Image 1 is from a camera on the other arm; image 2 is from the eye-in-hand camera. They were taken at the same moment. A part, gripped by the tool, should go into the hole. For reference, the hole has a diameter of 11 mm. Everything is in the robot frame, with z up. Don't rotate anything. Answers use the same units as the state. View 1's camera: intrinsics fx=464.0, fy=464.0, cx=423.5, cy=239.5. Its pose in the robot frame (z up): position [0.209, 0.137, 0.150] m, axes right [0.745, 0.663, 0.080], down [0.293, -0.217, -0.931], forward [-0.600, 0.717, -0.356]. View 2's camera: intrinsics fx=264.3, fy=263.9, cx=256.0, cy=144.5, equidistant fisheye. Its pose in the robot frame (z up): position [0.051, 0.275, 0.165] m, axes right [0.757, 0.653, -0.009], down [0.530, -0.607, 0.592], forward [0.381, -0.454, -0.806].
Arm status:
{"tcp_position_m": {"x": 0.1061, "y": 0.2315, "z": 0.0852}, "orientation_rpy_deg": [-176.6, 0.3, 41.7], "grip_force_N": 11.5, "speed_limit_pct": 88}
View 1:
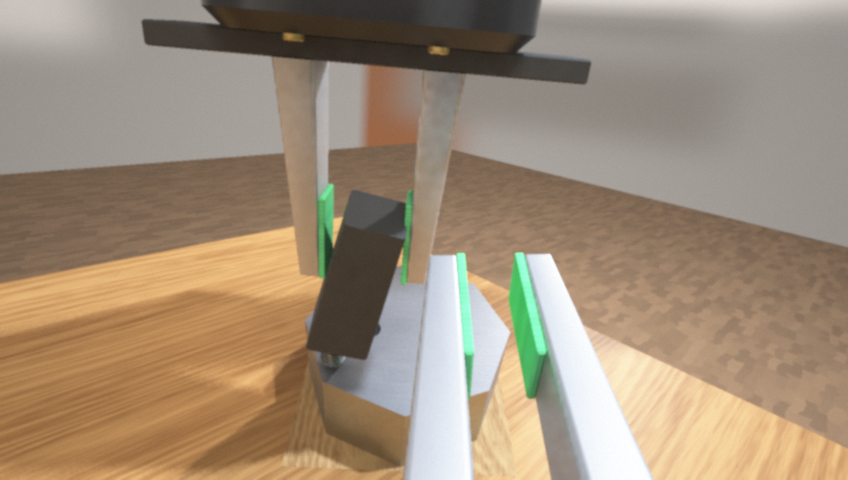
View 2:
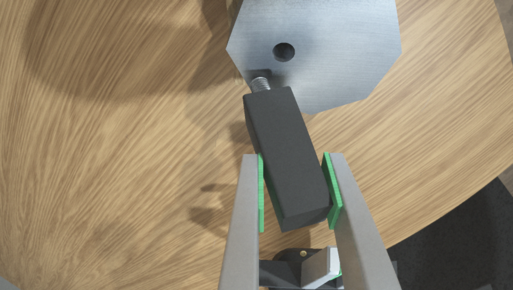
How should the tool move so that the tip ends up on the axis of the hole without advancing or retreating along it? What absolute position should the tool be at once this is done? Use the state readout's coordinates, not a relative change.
{"x": 0.1034, "y": 0.2525, "z": 0.0893}
